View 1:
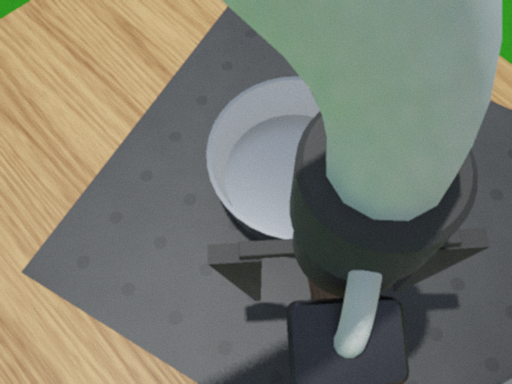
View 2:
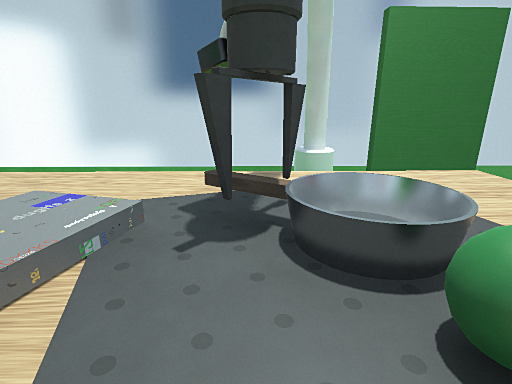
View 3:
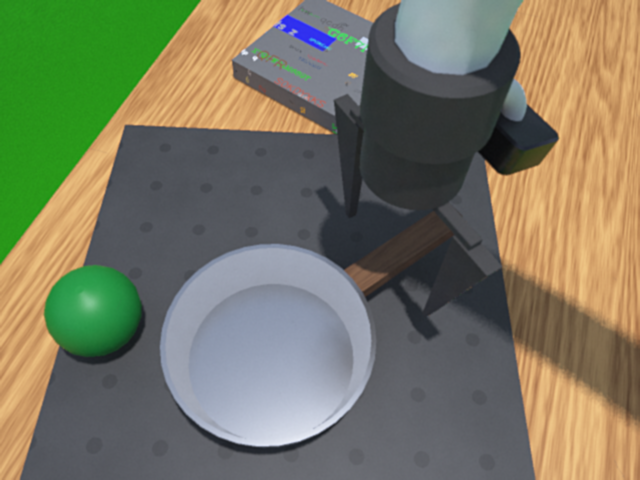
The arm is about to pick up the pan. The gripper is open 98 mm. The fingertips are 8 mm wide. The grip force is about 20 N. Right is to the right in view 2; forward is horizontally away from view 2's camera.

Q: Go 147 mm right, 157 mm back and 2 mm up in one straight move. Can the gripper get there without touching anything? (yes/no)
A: no
